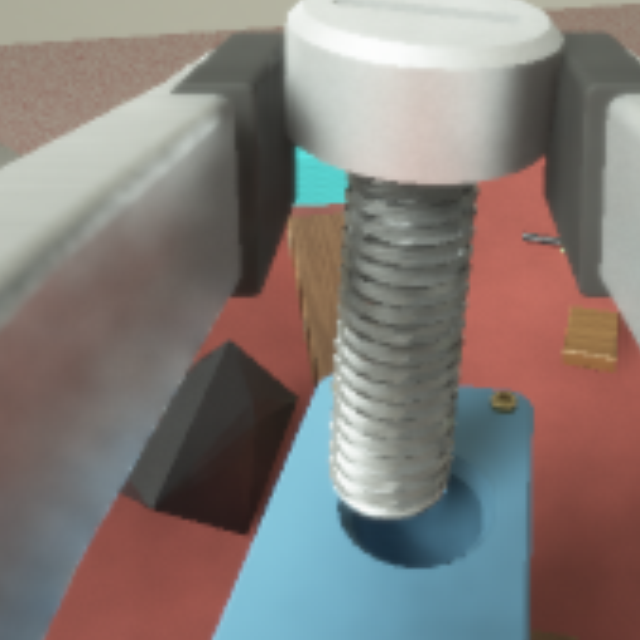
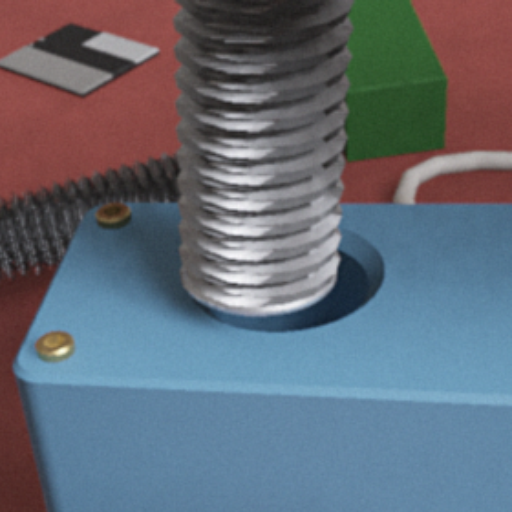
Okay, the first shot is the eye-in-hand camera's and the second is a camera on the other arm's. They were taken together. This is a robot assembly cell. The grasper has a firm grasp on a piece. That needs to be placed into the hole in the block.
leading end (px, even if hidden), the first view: (389, 472)
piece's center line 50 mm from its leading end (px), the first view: (411, 194)
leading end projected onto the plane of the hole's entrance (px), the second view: (259, 296)
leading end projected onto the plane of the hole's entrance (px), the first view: (389, 487)
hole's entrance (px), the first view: (417, 502)
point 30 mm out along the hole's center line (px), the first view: (420, 332)
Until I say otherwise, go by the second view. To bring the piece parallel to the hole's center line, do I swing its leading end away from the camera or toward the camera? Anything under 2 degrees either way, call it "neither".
away
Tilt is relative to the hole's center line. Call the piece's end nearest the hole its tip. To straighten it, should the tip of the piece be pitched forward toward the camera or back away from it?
The tip should be pitched back away from the camera.
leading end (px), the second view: (258, 277)
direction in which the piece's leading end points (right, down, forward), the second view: [0.08, 0.76, 0.64]
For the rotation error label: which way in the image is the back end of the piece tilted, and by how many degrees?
Right, 4.1°
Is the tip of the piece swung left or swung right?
It's swung left.
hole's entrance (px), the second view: (285, 274)
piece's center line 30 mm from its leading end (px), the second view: (262, 43)
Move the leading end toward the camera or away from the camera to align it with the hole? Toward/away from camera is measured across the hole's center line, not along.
away
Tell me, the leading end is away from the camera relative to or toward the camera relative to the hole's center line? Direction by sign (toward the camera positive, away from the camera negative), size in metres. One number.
0.0044
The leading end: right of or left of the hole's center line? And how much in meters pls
left, 0.0034 m
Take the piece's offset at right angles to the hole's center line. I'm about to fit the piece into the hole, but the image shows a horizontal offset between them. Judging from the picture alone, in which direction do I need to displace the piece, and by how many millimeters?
Right, 3.4 mm.
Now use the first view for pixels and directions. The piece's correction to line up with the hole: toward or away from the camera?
Toward
